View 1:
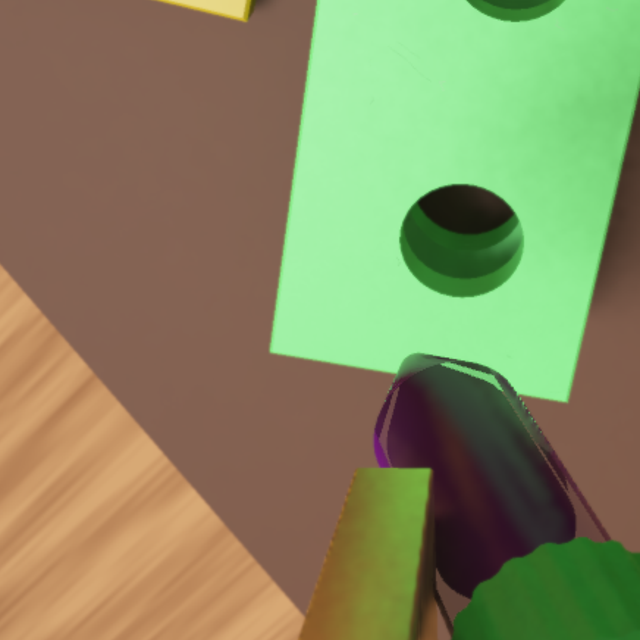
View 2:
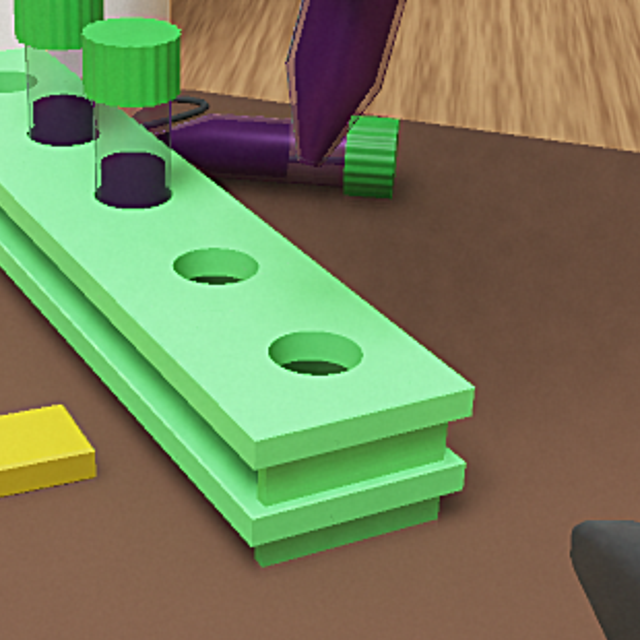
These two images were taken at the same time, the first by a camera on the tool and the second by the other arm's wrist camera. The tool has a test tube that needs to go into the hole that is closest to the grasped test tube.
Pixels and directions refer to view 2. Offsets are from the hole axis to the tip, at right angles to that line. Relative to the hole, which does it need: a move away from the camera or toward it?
away

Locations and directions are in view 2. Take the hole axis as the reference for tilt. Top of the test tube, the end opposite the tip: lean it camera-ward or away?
Camera-ward

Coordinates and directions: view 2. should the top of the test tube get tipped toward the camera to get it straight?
yes

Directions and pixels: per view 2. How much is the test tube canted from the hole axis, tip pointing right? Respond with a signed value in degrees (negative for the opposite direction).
-13
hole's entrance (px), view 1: (461, 241)
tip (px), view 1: (416, 368)
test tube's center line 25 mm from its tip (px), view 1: (474, 479)
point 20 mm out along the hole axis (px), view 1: (454, 306)
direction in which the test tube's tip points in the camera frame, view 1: [-0.31, -0.35, 0.88]
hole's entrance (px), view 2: (315, 352)
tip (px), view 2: (309, 163)
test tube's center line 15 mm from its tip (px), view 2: (333, 76)
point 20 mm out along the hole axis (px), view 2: (321, 252)
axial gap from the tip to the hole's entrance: 0.0371 m
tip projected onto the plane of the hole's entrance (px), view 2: (299, 356)
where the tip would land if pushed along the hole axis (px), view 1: (437, 238)
